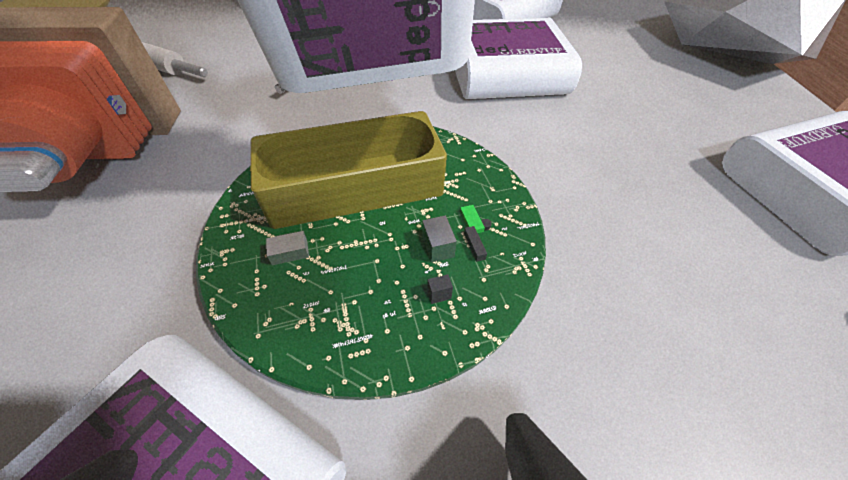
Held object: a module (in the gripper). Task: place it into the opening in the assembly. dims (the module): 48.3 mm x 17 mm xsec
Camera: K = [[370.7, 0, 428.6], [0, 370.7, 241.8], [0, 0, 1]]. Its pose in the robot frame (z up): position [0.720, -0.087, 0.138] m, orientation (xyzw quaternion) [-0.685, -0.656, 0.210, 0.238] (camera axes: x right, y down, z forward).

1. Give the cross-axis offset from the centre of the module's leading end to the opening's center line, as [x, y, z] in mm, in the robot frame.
[2.0, -10.1, 0.0]

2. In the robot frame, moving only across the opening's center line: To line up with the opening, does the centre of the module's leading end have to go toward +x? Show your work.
Move to the right ≈ -10.3 mm, along [-0.14, 0.99, 0.00]
Move further from the camera ≈ -0.5 mm, along [-0.99, -0.14, 0.00]
x: -10.3 × -0.14 + -0.5 × -0.99 = 1.9 mm
Answer: yes

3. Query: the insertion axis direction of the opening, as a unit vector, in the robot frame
[0.00, 0.00, -1.00]

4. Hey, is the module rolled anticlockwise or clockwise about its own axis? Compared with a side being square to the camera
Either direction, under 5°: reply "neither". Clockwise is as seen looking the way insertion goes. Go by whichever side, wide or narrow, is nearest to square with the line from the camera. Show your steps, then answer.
Across its leading end, its midline runs from [281, 73] to [463, 47]
Square to the camera, that would run from [281, 74] to [463, 47]
So it's rolled about 1° clockwise
Answer: neither

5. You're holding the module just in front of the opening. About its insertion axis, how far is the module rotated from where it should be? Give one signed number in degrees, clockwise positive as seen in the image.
+6°

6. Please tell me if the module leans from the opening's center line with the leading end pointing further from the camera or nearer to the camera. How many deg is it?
12° further

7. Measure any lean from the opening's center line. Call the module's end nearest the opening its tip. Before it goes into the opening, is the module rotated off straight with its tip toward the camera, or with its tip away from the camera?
It's rotated with its tip away from the camera.

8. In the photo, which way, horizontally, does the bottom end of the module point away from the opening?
Right

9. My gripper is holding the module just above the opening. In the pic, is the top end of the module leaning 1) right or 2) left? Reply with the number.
2
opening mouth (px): [347, 146]
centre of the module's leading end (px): [373, 60]
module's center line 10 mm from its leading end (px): [366, 23]
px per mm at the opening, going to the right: 3.4
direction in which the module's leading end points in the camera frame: [0.02, 0.41, 0.91]
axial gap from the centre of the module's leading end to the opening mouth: 24.9 mm
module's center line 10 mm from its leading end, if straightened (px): [369, 17]
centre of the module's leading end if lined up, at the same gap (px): [332, 64]
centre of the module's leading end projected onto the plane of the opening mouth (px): [381, 141]
